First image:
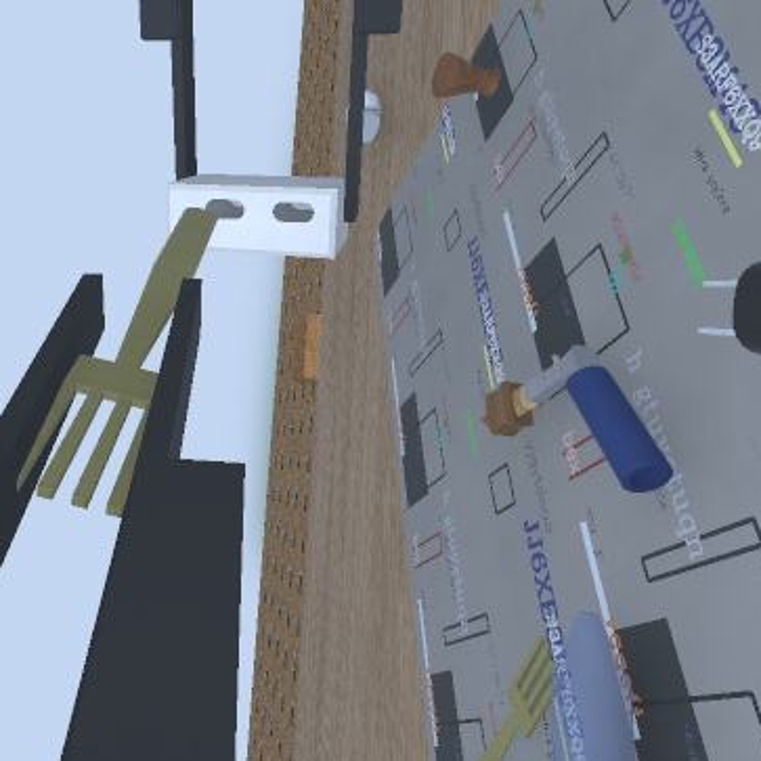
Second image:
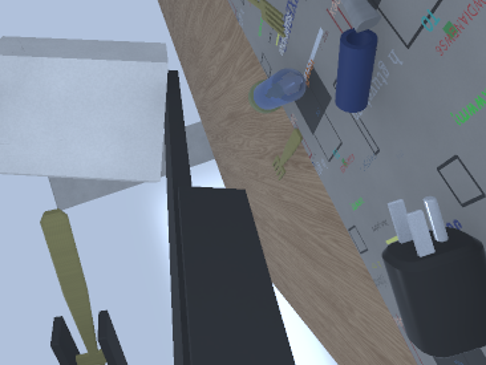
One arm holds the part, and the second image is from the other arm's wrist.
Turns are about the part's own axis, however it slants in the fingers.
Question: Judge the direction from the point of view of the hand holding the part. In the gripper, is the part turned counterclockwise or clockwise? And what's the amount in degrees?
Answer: Clockwise, 10°
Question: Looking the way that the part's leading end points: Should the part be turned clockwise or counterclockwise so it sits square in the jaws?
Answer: Counterclockwise
